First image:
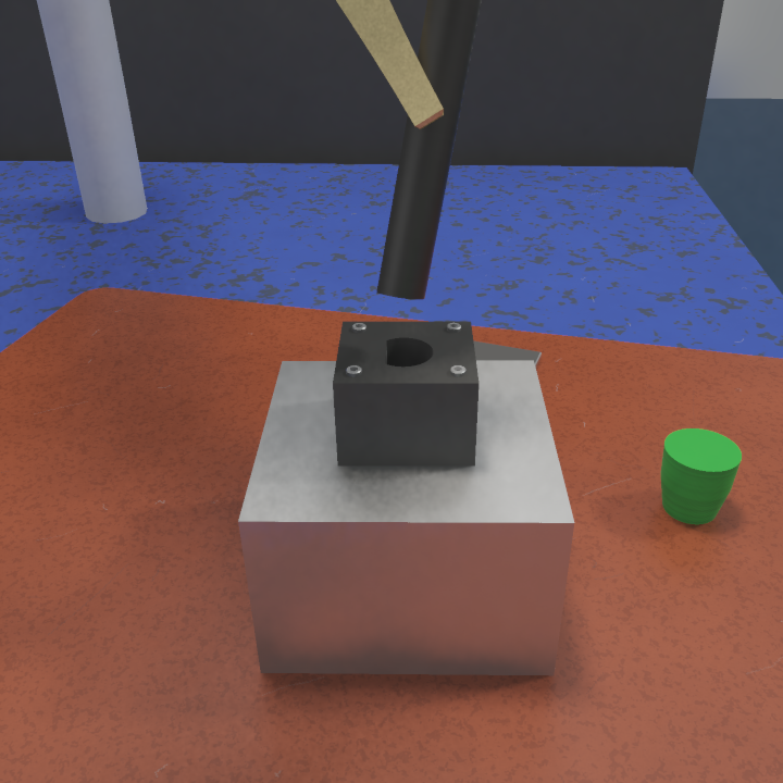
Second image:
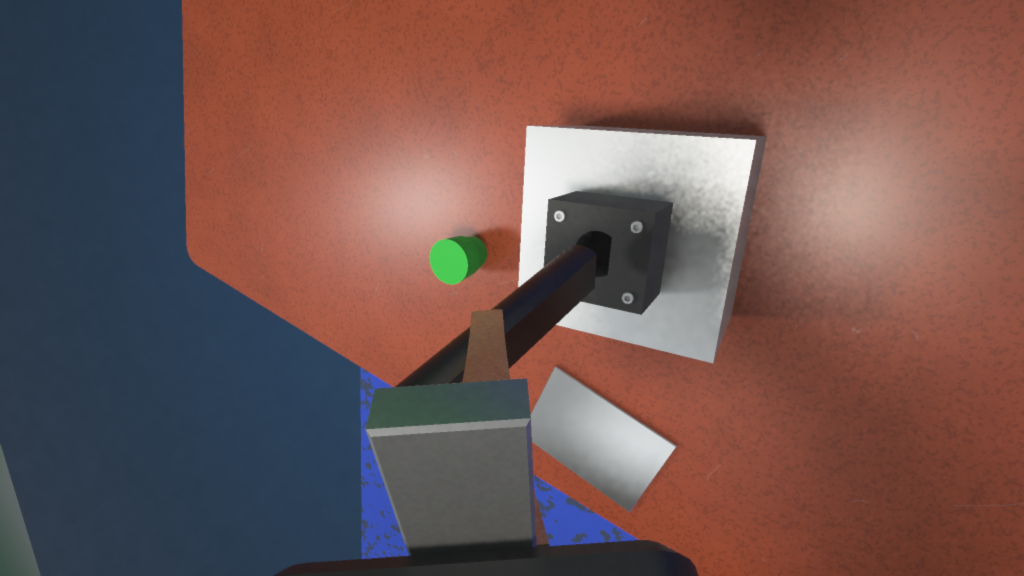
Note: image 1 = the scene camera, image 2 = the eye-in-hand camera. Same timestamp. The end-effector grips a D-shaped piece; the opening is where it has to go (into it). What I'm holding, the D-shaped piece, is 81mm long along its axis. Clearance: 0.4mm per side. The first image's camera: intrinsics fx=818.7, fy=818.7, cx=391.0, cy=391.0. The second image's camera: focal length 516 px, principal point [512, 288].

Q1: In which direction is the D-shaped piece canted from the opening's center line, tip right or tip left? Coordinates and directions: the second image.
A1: Right
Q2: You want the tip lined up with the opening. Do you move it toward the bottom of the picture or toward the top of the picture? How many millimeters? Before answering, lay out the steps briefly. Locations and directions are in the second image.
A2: Tip at [583, 267], opening at [596, 254]
Gap along the axis ≈ 18.7 mm
Pushed straight in, it lands at [601, 255]
Its miss has a component of 0.3 px toward the bottom of the picture
Scale that way ≈ 2.68 px/mm
Offset = 0.3 / 2.68 = 0.1 mm
=> Up, 0.1 mm
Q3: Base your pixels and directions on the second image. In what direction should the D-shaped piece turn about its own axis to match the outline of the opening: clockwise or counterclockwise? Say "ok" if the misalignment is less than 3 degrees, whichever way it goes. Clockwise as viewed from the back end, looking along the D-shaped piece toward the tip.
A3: Counterclockwise
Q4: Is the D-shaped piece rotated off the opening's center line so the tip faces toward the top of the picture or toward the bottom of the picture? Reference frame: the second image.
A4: Up
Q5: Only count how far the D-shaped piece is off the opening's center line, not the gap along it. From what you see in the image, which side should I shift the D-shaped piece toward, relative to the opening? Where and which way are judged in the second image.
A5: The left
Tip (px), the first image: [395, 293]
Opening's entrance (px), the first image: [403, 351]
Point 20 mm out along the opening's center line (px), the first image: [403, 288]
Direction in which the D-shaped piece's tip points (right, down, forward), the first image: [-0.18, 0.95, 0.25]
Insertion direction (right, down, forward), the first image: [0.01, 0.85, 0.53]
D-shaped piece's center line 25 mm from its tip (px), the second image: [539, 305]
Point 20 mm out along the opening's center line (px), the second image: [575, 267]
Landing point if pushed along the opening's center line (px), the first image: [396, 351]
